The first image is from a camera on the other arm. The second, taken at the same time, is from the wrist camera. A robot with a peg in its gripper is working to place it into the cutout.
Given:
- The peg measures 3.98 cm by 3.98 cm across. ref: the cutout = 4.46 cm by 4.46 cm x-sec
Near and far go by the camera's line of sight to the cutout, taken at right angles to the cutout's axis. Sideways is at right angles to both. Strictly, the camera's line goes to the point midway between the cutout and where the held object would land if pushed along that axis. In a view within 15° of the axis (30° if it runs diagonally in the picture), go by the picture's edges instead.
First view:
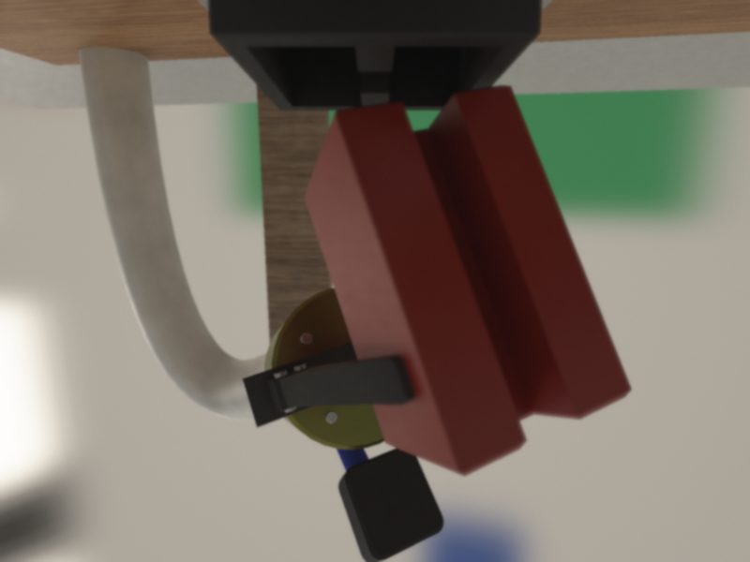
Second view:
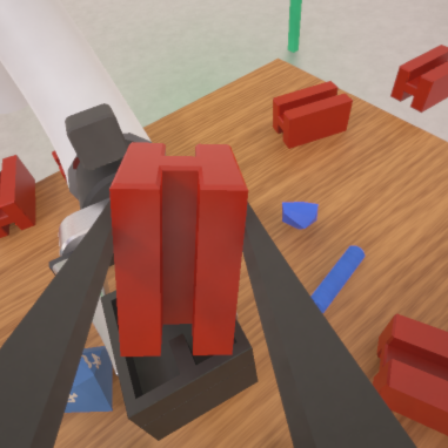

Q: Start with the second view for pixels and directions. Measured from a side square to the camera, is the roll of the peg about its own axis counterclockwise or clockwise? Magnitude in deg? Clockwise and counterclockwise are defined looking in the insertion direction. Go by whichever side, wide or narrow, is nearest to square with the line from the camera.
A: 0.0°
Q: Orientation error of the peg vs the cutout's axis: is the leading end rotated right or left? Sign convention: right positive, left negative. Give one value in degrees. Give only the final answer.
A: -20.1
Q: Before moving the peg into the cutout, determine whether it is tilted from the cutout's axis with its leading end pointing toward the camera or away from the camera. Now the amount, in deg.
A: toward, 13.4°
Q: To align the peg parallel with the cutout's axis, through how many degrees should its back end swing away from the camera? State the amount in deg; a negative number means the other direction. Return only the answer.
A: -13.4
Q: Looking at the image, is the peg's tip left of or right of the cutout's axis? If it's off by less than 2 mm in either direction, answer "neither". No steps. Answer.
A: right
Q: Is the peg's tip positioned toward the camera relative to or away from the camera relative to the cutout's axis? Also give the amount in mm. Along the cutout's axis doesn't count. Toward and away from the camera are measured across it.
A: toward, 6 mm
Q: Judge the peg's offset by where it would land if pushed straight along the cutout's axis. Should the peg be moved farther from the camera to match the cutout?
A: Yes
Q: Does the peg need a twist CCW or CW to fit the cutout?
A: It needs a 20.0° twist CCW.
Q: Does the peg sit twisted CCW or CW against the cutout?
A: It sits twisted 20.0° CW.
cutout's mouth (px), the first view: (375, 83)
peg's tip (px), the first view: (394, 143)
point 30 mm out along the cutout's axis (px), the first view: (375, 220)
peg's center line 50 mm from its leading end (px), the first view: (466, 344)
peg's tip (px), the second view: (177, 314)
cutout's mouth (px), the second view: (169, 319)
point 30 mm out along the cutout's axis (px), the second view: (151, 287)
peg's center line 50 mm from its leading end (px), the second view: (179, 208)
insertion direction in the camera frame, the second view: [0.16, 0.73, 0.67]
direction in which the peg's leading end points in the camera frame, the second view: [-0.04, 0.93, 0.37]
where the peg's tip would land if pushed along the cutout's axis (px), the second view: (183, 326)
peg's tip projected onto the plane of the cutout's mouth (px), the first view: (394, 90)
